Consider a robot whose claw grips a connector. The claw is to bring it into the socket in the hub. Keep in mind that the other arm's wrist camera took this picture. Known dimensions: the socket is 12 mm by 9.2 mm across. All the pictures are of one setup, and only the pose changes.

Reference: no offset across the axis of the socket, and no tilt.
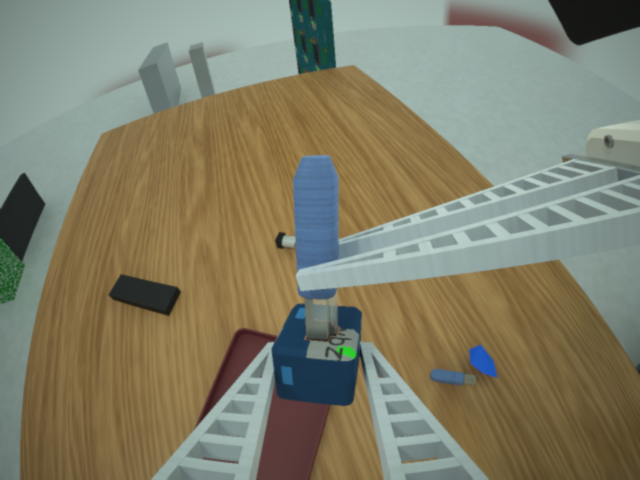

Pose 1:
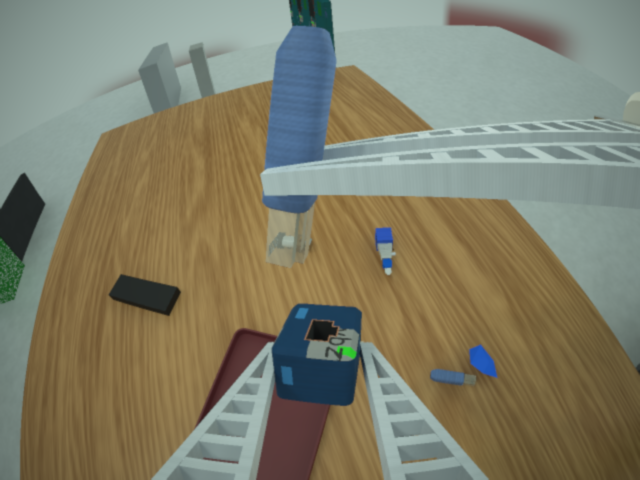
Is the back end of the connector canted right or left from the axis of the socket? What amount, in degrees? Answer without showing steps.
right, 8°
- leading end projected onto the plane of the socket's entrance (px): (291, 352)

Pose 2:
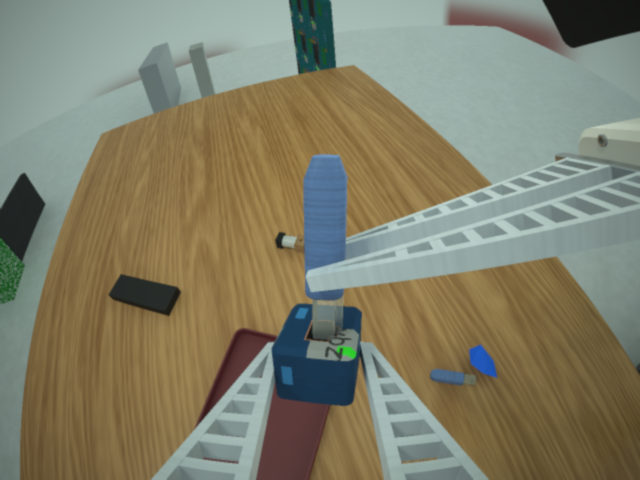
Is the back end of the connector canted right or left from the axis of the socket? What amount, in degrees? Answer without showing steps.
right, 1°
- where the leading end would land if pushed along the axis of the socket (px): (325, 330)
